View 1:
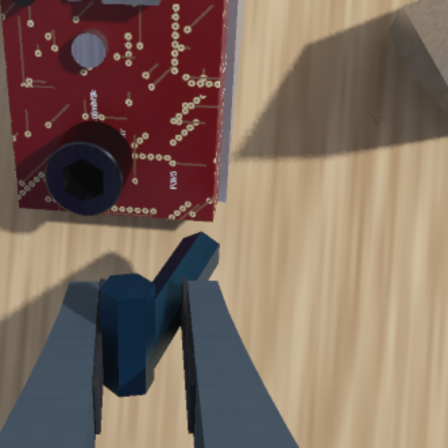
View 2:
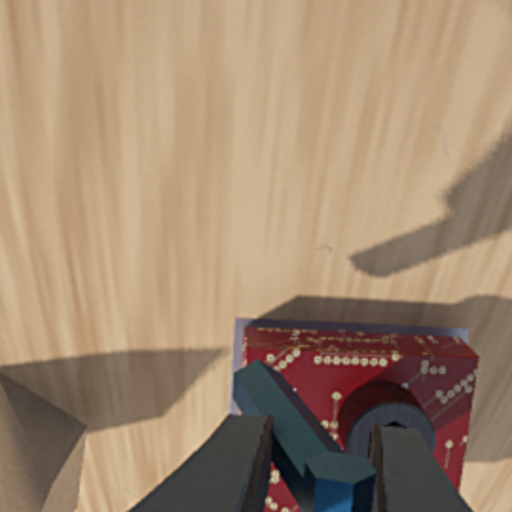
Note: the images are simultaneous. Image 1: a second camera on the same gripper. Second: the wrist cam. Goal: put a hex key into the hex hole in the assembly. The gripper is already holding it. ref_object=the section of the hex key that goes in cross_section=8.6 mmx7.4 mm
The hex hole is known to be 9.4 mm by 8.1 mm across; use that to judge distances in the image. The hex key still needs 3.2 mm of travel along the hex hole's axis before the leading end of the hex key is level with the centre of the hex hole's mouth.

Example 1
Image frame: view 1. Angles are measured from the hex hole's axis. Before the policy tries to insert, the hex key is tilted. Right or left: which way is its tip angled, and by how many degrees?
Right, 11 degrees

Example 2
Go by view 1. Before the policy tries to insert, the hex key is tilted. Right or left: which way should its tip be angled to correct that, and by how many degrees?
Left, 11 degrees

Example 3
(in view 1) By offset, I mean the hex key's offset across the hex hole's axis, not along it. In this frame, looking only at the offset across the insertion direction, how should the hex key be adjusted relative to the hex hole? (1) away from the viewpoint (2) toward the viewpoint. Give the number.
2

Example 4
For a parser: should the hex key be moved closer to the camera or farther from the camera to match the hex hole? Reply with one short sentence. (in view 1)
It should be moved closer to the camera.

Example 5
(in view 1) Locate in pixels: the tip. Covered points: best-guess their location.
(201, 249)

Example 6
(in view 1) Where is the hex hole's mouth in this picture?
(83, 180)

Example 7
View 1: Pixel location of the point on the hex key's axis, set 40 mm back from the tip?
(128, 360)

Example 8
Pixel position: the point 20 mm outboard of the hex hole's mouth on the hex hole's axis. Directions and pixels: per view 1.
(58, 227)

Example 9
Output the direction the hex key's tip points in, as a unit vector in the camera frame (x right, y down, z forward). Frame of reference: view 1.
[0.37, -0.52, 0.77]

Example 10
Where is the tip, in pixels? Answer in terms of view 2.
(255, 383)

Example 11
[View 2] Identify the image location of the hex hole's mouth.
(391, 445)

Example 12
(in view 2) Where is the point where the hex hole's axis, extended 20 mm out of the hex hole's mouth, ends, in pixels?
(418, 498)

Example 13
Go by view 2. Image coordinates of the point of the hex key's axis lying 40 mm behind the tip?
(337, 499)

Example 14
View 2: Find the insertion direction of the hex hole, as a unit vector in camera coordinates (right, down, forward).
[-0.17, -0.37, 0.91]

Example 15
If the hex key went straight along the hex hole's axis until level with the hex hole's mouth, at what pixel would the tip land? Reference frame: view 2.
(254, 377)

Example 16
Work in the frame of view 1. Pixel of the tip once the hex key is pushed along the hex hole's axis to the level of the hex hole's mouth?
(203, 241)

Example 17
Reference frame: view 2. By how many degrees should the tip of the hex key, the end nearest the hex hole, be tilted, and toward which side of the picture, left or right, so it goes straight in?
10° to the right

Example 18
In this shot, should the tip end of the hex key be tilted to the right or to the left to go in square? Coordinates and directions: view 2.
It should be tilted to the right.
